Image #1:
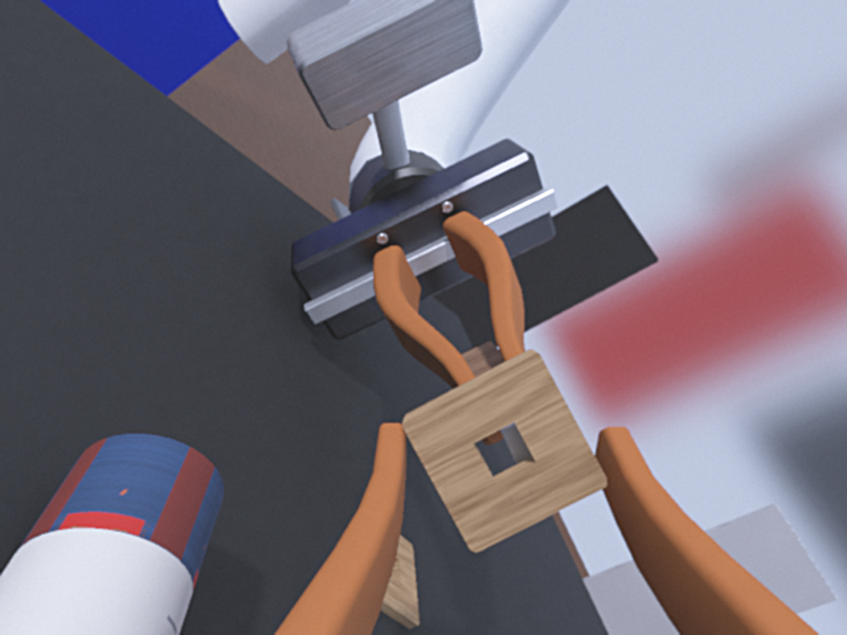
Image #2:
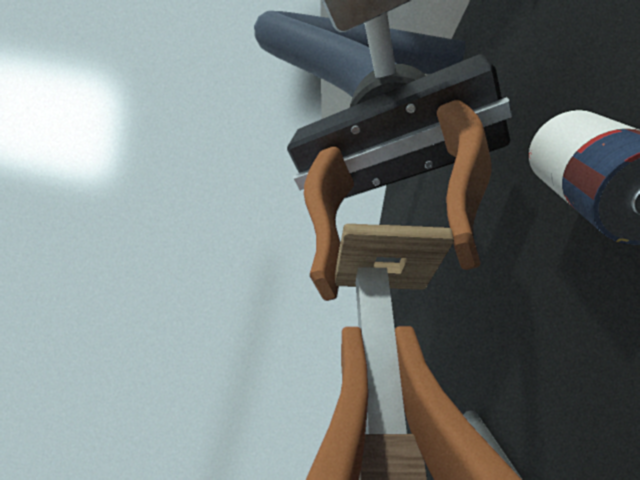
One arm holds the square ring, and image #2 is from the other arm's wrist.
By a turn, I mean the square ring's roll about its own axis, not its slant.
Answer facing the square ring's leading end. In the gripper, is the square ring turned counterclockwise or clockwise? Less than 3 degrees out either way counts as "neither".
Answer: clockwise
